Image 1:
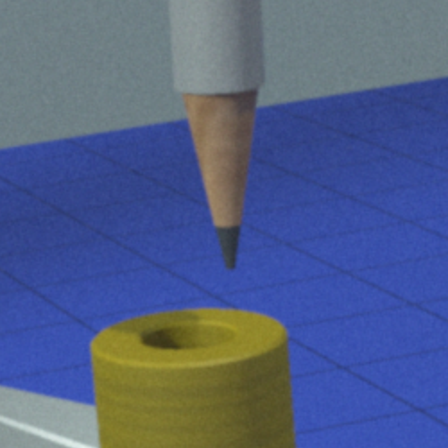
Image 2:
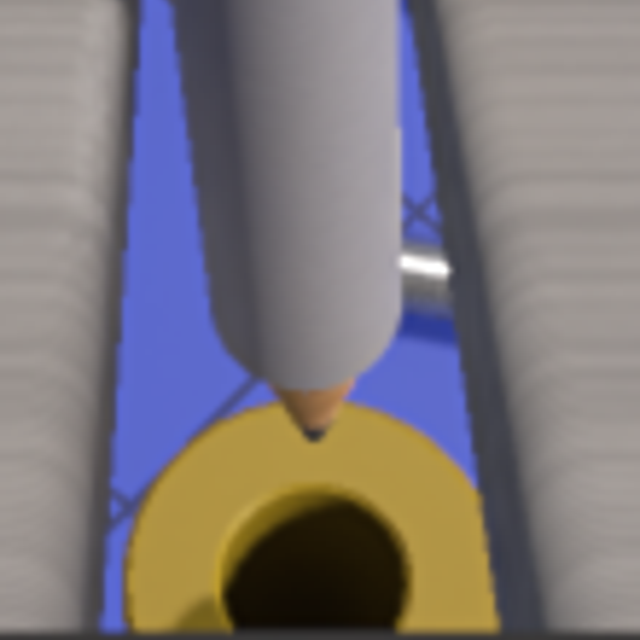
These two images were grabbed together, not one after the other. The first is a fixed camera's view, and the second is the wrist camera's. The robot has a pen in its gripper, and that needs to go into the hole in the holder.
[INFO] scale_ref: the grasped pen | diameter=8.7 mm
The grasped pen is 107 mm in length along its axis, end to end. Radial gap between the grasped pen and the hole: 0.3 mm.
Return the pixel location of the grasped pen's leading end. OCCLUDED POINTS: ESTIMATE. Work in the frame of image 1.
(230, 269)

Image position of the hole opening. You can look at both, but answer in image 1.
(188, 334)

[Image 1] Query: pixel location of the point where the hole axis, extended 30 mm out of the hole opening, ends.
(163, 36)

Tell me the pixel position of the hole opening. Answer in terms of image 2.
(313, 580)

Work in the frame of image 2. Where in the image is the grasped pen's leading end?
(314, 434)

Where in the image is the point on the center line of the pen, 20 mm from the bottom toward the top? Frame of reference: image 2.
(304, 281)

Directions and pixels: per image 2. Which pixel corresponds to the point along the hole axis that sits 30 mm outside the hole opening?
(327, 367)

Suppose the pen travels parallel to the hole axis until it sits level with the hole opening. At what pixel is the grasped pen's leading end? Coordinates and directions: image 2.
(312, 481)

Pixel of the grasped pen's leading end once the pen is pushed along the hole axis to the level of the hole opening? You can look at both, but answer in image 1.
(236, 337)

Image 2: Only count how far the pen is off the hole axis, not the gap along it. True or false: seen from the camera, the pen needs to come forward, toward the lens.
True

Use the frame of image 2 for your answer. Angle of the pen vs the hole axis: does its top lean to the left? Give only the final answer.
Yes

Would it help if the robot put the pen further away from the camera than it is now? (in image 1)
Yes

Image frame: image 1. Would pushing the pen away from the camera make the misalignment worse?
No
